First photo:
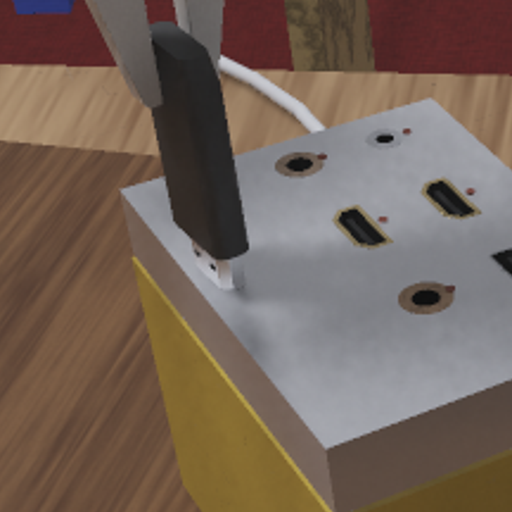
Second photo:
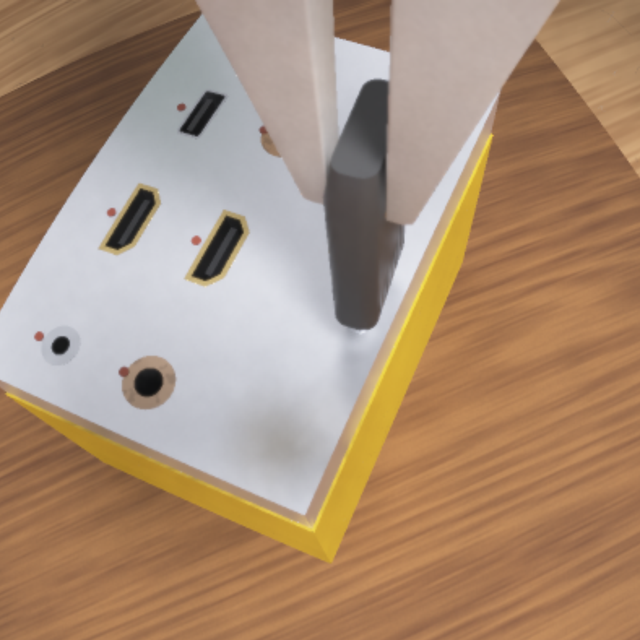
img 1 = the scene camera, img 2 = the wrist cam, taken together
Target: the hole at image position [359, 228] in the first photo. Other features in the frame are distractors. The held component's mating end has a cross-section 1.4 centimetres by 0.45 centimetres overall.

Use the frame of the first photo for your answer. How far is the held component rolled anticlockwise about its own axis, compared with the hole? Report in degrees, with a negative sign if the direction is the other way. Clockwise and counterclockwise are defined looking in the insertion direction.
6
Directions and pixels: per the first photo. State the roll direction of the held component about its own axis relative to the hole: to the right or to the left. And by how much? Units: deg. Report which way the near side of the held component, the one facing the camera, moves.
right, 6°
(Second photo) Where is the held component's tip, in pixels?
(370, 300)
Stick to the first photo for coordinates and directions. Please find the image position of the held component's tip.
(218, 274)
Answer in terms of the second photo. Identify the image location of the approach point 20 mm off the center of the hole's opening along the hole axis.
(199, 192)
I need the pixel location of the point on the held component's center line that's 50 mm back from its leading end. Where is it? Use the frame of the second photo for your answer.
(370, 129)
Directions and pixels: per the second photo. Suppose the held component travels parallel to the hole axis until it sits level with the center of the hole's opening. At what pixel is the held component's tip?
(370, 301)
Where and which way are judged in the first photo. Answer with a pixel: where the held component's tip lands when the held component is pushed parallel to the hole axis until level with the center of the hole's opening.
(218, 275)
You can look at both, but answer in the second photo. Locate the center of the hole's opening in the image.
(220, 249)
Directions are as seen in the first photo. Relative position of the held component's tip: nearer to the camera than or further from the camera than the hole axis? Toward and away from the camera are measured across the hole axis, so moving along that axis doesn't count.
nearer
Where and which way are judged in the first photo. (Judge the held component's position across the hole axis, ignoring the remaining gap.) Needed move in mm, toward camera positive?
-10.9 mm
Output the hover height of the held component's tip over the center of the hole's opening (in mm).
0.2 mm
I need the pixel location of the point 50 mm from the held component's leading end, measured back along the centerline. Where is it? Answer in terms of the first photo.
(175, 43)
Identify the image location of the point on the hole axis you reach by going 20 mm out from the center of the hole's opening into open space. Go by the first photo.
(349, 142)
